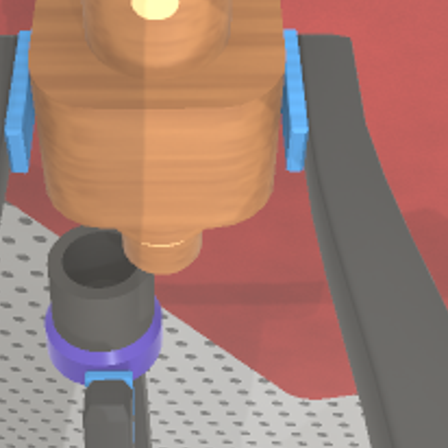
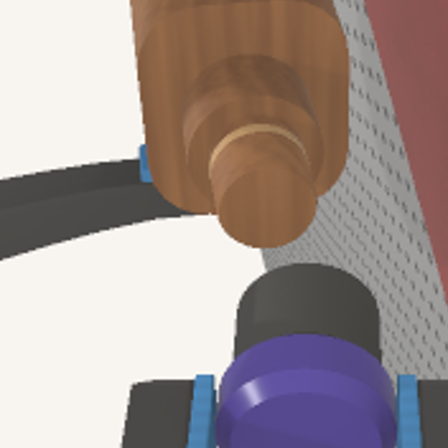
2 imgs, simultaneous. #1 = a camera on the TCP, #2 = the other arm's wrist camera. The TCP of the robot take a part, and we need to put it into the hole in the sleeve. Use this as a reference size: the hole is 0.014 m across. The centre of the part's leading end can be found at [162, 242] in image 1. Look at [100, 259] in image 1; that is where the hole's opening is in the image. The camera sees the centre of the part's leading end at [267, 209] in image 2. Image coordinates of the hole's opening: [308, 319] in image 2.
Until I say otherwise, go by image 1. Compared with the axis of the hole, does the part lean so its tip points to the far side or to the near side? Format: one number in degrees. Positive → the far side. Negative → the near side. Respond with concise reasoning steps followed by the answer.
If it were straight, the part would be seen about 45° from end-on
It's seen about 36° from end-on
Its tail end leans 45 - 36 = 9° to the near side, so its tip points to the far side
Answer: 9

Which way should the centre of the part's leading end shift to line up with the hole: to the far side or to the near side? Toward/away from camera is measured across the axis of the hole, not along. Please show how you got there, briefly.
Image 1: tip at [162, 242], hole at [100, 259]
Image 2: tip at [267, 209], hole at [308, 319]
Let g be the gap along the axis, d the offset away from image 1's camera, and s the offset to the right in image 1
s ≈ 11.0 mm
In image 1 it looks 2.0 mm out along the axis: 0.7 g + 0.72 d - 0.03 s = 2.0
In image 2 it looks -5.7 mm across the axis (right is positive): 1.0 d + 0.03 s = -5.7
Solving: g = 9.5 mm, d = -6.0 mm
Answer: far side
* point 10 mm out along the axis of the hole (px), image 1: [98, 218]
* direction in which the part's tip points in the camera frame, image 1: [-0.01, 0.71, 0.71]
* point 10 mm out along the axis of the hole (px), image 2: [308, 273]
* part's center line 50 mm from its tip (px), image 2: [229, 34]
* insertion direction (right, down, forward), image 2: [0.00, 0.71, -0.71]
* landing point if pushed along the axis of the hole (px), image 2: [265, 252]
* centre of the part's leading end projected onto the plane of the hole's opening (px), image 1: [162, 281]
